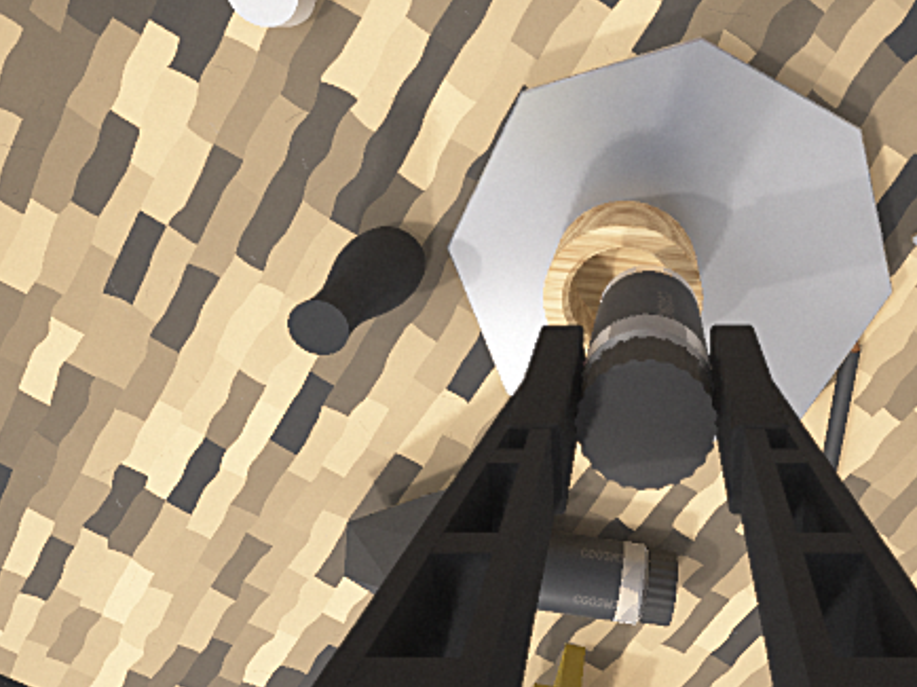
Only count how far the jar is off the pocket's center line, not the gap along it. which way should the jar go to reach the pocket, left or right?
left

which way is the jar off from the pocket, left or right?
right

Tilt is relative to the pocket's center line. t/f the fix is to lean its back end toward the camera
false

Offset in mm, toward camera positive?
3.5 mm

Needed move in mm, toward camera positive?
-3.5 mm
